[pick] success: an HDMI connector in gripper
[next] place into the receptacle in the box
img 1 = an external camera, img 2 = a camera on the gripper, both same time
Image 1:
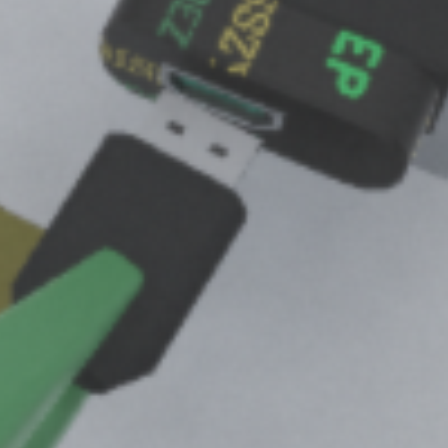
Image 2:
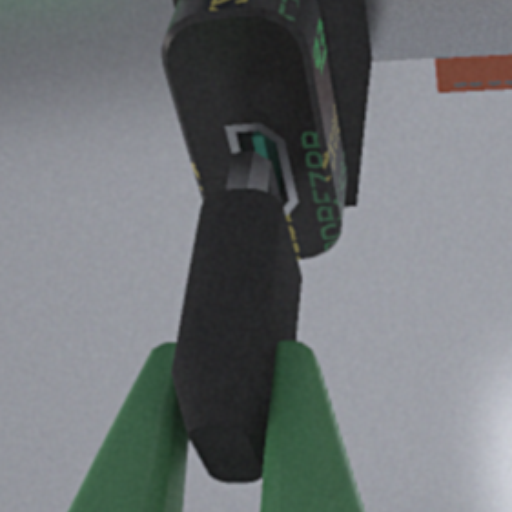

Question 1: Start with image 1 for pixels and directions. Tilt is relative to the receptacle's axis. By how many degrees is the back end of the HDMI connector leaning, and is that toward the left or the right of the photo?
5°, toward the left.

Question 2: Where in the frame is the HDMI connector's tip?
(211, 120)

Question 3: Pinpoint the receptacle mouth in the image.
(220, 101)

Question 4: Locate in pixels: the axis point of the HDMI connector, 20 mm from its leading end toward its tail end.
(134, 245)

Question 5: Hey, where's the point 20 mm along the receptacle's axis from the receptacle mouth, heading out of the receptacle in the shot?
(156, 231)

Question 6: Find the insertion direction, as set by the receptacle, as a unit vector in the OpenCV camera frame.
[0.42, -0.83, 0.37]

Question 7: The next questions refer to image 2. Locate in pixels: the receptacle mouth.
(264, 173)

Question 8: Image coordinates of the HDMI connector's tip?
(261, 188)

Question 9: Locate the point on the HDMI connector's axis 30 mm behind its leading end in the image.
(234, 386)

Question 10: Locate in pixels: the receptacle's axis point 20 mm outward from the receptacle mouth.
(244, 285)

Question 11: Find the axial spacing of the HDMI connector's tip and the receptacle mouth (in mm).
3 mm

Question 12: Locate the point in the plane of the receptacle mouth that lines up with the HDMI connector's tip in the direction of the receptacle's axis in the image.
(264, 173)

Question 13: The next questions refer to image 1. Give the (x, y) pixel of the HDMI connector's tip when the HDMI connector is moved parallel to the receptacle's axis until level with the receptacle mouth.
(221, 101)

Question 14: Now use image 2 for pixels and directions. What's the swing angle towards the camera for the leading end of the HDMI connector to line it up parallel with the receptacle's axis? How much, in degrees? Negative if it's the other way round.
-5

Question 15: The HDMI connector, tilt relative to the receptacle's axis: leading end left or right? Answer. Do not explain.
Left

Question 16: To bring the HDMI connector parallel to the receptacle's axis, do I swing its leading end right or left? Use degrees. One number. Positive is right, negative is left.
2
